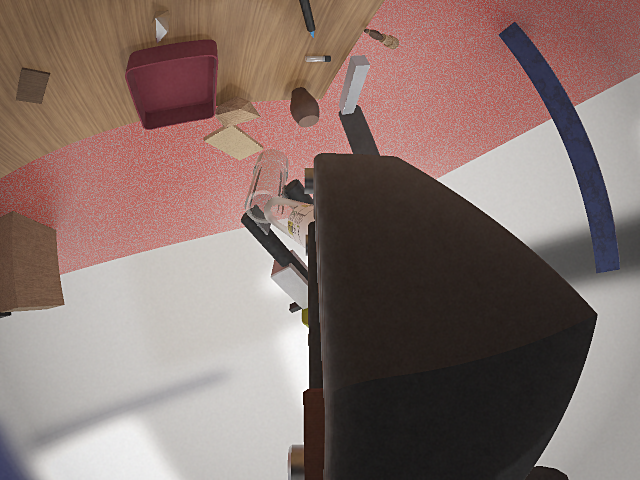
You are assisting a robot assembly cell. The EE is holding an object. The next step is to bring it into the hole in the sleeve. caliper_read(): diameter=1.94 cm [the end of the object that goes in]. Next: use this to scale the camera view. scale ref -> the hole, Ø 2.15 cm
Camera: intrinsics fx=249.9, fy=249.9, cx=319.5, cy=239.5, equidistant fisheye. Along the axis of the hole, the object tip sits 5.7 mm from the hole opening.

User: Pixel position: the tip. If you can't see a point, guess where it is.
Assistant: [277, 210]

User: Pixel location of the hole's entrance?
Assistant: [264, 207]

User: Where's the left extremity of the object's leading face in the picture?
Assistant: [264, 209]

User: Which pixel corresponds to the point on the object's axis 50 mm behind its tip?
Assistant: [302, 222]

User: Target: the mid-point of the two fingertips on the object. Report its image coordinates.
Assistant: [333, 225]

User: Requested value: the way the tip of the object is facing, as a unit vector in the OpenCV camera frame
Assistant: [-0.41, -0.23, 0.88]

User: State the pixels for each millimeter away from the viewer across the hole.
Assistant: 1.2

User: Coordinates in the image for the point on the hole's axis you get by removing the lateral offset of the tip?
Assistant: [263, 212]

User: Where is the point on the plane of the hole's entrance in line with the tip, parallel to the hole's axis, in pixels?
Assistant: [277, 206]

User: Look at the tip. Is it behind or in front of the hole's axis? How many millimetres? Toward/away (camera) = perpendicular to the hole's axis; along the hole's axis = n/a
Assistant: In front, 2.9 mm

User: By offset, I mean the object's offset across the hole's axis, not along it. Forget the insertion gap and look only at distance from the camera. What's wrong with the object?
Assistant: Too close to the camera.

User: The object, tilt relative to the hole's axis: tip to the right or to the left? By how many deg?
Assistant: Left, 14°

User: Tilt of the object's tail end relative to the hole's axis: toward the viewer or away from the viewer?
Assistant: Toward
